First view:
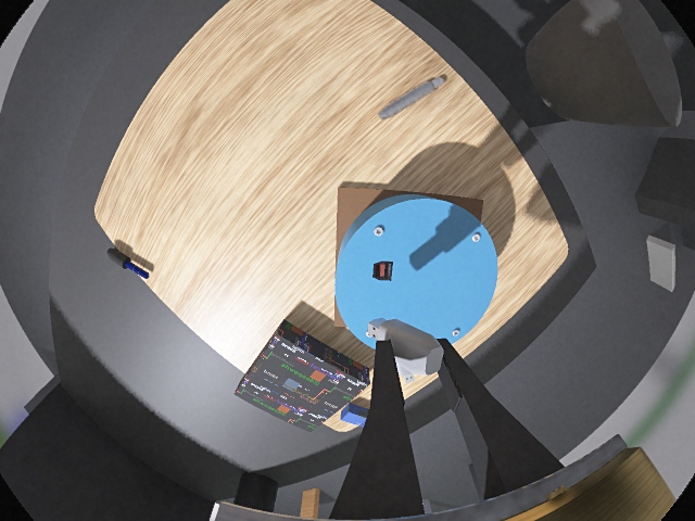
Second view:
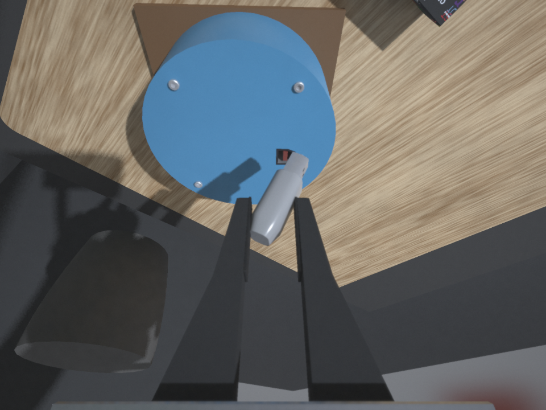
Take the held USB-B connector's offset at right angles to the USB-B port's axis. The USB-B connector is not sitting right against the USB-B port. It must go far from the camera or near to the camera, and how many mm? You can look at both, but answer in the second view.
Far from the camera, by 17.8 mm.
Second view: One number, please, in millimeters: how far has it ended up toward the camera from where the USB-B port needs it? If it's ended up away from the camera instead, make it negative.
+17.8 mm
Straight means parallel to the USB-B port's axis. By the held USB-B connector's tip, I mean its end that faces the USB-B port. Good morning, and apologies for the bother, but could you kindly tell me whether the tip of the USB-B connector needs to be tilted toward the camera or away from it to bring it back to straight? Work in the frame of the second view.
Away
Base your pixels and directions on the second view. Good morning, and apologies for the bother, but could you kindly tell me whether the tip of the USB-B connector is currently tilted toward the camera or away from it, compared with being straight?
Toward
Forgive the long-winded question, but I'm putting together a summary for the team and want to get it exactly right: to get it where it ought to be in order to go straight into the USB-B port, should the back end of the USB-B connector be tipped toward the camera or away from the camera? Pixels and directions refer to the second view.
Toward
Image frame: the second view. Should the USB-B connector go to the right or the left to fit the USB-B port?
It should go to the left.
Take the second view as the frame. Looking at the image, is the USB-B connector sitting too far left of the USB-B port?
No
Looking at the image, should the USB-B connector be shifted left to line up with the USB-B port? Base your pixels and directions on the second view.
Yes
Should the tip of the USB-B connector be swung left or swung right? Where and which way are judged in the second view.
It should be swung left.
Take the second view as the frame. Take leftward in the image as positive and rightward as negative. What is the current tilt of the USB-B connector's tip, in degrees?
-26.4°
